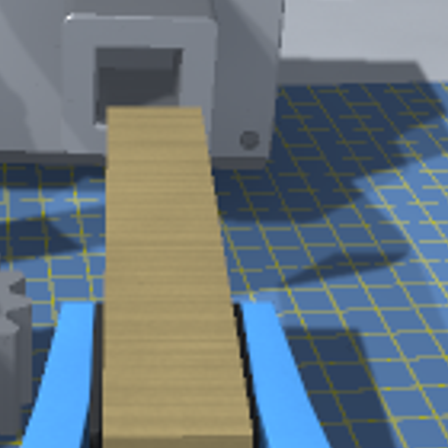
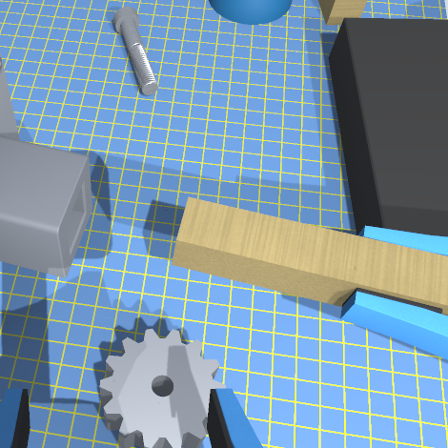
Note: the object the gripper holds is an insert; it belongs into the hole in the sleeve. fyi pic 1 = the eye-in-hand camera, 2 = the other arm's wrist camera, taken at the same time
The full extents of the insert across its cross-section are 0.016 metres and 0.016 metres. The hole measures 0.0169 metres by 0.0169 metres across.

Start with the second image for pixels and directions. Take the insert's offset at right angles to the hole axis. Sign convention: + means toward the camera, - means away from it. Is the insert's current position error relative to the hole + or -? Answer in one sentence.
The error is +.
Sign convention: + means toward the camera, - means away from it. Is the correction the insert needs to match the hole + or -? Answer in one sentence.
The correction is -.
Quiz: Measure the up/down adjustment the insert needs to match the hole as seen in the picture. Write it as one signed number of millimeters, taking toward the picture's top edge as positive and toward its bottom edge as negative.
-3.9 mm
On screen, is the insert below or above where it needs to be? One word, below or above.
above
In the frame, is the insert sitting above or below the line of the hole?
Above
